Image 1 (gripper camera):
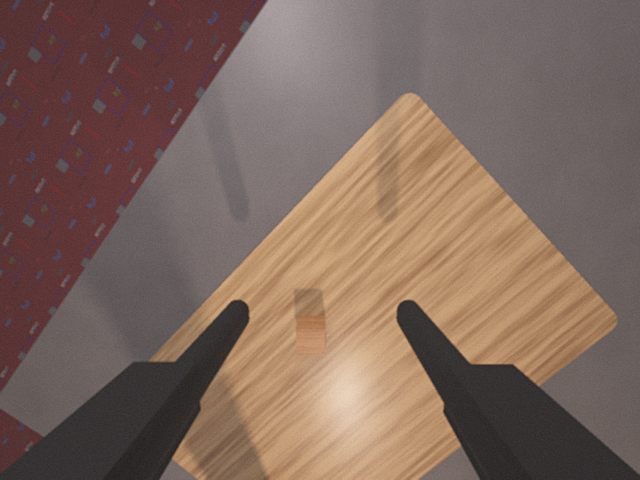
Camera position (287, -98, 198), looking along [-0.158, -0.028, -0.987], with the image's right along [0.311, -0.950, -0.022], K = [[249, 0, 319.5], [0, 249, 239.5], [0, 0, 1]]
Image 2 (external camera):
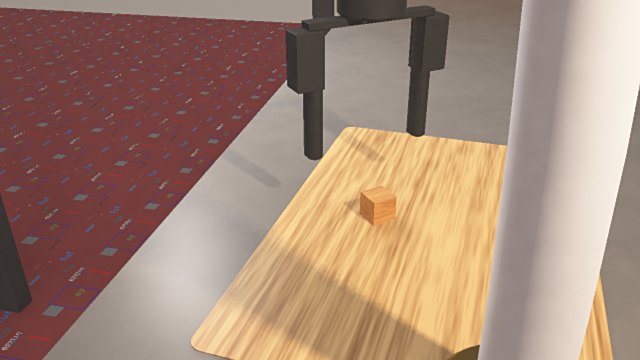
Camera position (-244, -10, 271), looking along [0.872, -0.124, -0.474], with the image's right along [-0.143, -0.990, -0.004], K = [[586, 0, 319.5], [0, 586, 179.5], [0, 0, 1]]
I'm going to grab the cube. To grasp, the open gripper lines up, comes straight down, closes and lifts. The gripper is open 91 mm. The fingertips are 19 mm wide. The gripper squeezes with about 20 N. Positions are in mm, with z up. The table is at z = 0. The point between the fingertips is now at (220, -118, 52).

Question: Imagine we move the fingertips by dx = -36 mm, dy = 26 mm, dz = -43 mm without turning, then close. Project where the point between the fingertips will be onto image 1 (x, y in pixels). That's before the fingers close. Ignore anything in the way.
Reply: (279, 318)

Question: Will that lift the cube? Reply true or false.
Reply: false
